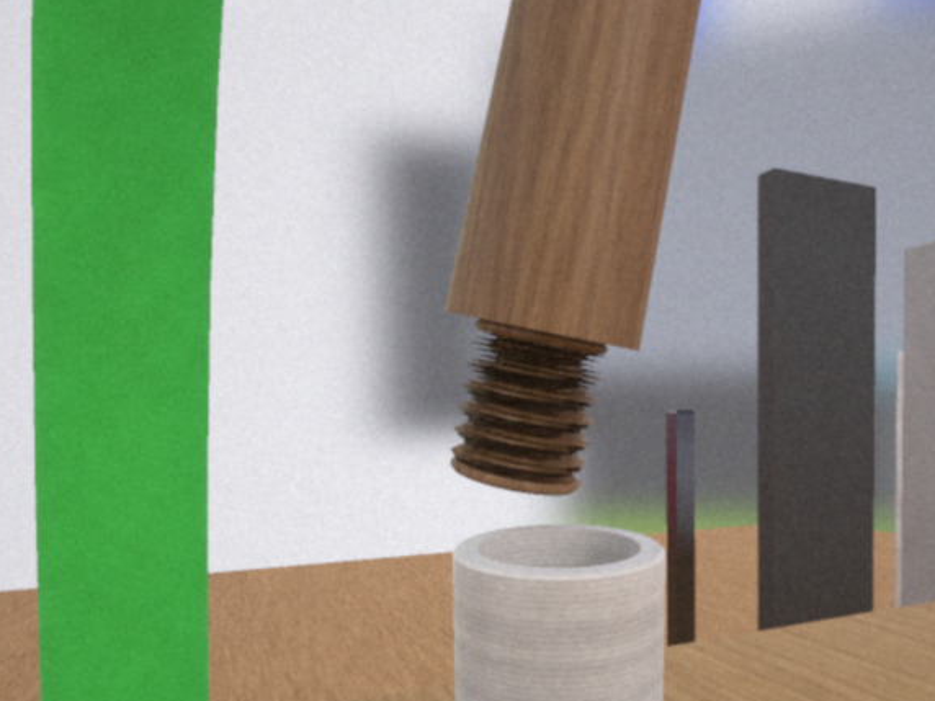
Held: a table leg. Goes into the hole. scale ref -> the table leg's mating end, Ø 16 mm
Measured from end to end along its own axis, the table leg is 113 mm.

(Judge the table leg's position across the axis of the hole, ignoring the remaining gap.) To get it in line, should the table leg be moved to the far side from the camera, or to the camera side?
To the camera side, 13.2 mm.

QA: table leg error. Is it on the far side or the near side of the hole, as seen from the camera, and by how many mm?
Far side, 13.2 mm

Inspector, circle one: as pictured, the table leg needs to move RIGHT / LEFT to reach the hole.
Right

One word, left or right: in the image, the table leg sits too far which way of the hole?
left

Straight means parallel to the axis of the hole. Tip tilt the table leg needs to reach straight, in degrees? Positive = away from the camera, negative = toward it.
-3°

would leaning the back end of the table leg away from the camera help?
yes

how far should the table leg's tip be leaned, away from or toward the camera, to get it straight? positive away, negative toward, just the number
-3°

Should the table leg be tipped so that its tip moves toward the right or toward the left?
Its tip should move toward the right.
